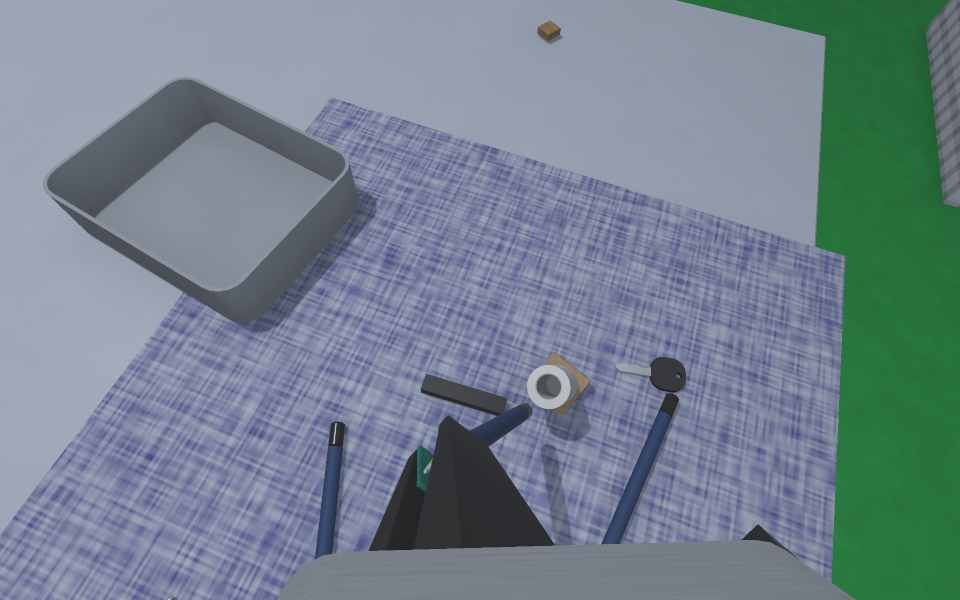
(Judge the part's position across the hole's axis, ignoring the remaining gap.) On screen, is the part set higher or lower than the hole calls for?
lower

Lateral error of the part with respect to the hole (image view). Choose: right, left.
Left

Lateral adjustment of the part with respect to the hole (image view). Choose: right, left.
Right

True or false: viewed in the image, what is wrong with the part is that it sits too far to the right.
False
